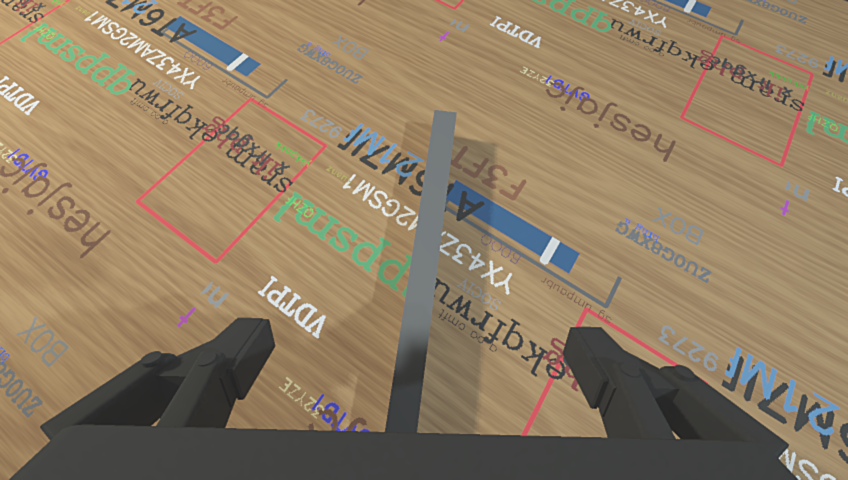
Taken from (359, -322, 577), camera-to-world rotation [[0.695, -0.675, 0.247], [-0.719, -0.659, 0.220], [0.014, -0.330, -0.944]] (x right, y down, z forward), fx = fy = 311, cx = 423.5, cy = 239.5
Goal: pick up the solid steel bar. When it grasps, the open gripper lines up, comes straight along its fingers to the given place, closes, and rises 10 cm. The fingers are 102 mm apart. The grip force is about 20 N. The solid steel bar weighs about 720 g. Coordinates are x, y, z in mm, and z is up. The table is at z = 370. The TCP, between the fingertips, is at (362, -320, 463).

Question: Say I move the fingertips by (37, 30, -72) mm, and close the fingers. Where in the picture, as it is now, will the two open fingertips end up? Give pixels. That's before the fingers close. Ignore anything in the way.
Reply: (343, 257) and (508, 262)

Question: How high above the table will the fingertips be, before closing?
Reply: 21 mm

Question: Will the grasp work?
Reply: Yes
